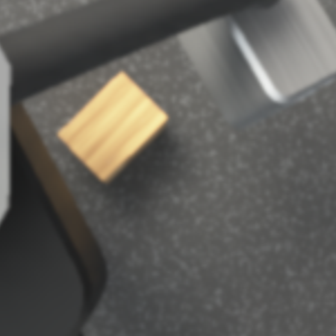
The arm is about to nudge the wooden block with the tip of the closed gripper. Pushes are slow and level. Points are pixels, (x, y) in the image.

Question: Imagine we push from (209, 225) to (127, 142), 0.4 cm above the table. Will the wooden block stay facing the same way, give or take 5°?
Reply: Yes.
